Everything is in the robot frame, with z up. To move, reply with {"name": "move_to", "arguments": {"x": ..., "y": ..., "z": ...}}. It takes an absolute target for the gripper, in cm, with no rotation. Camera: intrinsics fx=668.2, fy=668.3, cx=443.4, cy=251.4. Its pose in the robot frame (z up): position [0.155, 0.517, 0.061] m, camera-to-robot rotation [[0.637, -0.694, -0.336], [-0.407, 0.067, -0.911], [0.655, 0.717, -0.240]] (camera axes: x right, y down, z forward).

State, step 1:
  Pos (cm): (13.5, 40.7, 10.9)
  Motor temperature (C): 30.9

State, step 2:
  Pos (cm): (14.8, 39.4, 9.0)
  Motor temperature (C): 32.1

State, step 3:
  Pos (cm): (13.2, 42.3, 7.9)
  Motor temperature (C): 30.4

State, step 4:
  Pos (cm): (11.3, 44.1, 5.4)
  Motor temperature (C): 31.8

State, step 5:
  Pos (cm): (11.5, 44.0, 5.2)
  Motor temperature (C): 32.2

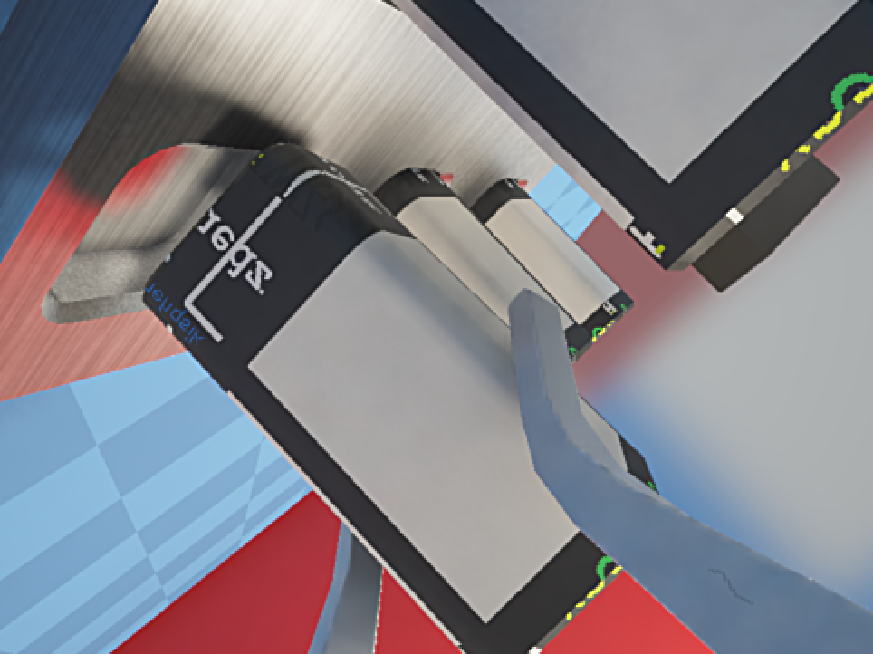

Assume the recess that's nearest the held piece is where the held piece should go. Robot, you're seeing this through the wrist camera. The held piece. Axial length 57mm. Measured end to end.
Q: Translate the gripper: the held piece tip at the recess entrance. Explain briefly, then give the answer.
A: Now at (11.5, 44.0, 5.2)
Move by (-0.8, 0.1, -0.6)
x: 11.5 - 0.8 = 10.7
y: 44.0 + 0.1 = 44.1
z: 5.2 - 0.6 = 4.6
So: {"name": "move_to", "arguments": {"x": 10.7, "y": 44.1, "z": 4.6}}
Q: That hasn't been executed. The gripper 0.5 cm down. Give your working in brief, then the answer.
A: Now at (11.5, 44.0, 5.2)
Move by (0.0, 0.0, -0.5)
x: 11.5 + 0.0 = 11.5
y: 44.0 + 0.0 = 44.0
z: 5.2 - 0.5 = 4.7
So: {"name": "move_to", "arguments": {"x": 11.5, "y": 44.0, "z": 4.7}}
